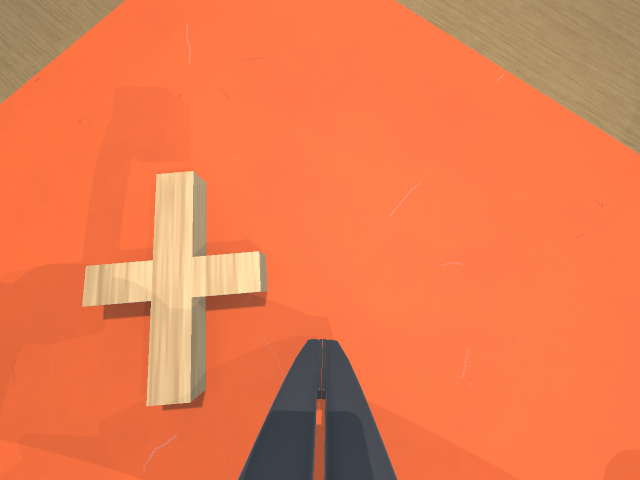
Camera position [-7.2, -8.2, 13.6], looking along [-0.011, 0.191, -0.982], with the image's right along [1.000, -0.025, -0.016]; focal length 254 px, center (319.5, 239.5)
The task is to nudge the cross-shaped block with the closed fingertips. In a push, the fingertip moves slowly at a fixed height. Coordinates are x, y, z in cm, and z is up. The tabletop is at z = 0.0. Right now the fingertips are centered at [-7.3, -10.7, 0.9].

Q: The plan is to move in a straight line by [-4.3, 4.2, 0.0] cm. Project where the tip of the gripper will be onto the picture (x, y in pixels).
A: [235, 256]

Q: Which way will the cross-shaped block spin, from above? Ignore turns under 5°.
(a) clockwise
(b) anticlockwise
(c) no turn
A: b

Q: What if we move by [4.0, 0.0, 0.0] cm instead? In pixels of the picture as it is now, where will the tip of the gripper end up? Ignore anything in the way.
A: [408, 341]

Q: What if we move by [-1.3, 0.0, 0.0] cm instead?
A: [294, 343]
